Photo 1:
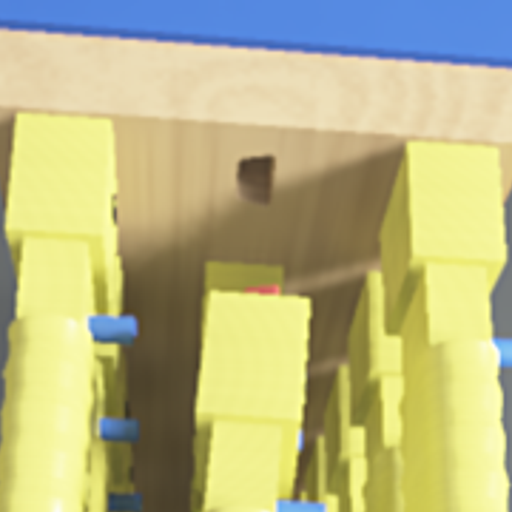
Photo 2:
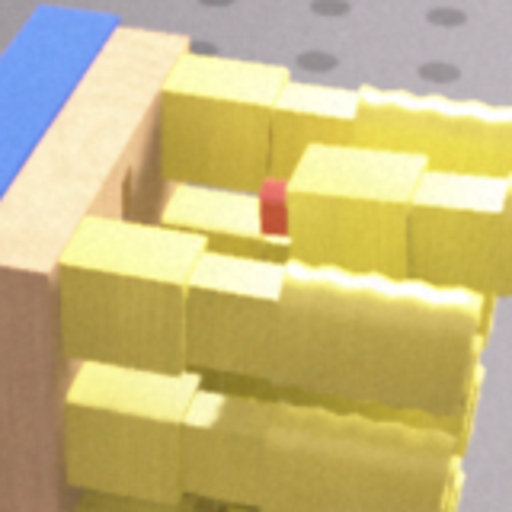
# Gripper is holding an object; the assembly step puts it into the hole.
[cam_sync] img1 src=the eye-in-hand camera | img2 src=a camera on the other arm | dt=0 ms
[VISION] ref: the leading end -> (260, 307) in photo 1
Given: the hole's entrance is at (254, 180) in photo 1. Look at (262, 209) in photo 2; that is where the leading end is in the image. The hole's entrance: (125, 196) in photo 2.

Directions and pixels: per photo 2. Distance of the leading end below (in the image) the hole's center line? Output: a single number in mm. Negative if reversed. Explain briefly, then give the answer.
Leading end at (262, 209), hole at (125, 196)
Gap along the axis ≈ 24.1 mm
Pushed straight in, it lands at (127, 187)
Its miss has a component of 9.1 px up in the image
Scale that way ≈ 5.93 px/mm
Offset = 9.1 / 5.93 = 1.5 mm
So: -1.5

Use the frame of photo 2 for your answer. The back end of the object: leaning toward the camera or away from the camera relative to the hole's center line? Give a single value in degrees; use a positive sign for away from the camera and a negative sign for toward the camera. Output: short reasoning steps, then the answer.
If it were straight, the object would be seen about 80° from end-on
It's seen about 73° from end-on
Its back end leans 80 - 73 = 7° toward the camera, so its leading end points away from the camera
So: -7

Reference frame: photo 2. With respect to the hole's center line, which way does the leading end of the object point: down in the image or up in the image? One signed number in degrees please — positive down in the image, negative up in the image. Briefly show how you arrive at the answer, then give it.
Leading end at (262, 209)
30 mm back along its center line: (436, 229)
If it were straight, that would be at (438, 238)
The difference has a component of 8.6 px up in the image
At about 6.24 px/mm, that's 8.6 / 6.24 = 1.4 mm
Its back end leans asin(1.4 / 30) = 3° that way, so its leading end points down in the image
So: 3
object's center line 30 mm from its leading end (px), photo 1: (244, 478)
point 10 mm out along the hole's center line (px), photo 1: (254, 233)
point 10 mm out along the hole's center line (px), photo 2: (181, 205)
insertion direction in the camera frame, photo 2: [-0.95, -0.21, 0.22]
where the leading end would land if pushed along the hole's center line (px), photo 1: (261, 174)

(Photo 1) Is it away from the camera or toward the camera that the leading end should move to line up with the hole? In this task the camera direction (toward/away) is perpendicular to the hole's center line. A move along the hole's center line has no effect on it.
away

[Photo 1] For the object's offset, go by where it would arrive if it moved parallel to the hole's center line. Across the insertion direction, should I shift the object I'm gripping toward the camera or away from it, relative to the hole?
I should shift it away from the camera.
